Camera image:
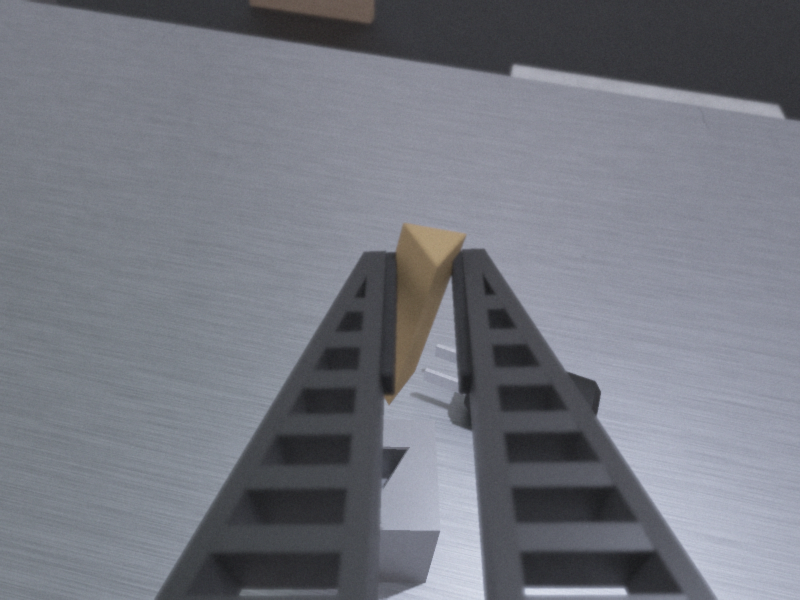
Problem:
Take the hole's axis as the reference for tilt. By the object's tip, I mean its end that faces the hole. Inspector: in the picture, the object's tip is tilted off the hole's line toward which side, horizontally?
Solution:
Left

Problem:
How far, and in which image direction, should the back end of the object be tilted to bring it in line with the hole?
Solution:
8° to the left

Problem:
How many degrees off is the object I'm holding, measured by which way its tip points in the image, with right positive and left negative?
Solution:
-8°

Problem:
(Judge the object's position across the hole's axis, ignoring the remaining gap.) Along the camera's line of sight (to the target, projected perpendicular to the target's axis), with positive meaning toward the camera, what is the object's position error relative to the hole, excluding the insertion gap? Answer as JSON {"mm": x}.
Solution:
{"mm": -1.5}

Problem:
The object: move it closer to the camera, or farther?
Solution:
Closer
